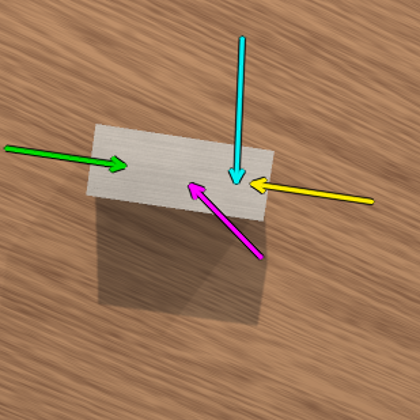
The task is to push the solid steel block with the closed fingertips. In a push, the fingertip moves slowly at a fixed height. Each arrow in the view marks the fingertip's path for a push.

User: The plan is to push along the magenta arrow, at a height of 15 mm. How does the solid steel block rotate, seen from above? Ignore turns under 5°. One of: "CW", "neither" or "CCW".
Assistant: CCW
